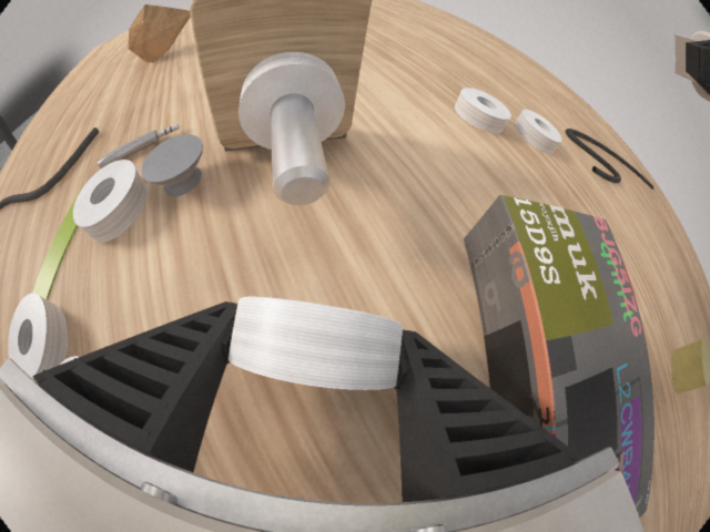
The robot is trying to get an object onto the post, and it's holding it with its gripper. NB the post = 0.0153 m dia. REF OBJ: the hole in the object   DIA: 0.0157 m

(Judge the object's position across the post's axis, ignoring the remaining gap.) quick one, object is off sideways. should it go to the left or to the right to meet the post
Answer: to the right

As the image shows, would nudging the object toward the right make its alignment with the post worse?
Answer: No

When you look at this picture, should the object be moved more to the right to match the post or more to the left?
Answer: right

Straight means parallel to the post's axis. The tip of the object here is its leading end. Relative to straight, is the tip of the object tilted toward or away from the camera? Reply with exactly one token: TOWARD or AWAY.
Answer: TOWARD

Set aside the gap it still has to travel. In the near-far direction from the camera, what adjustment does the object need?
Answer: Move it nearer the camera.

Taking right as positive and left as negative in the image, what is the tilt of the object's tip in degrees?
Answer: 19.4°
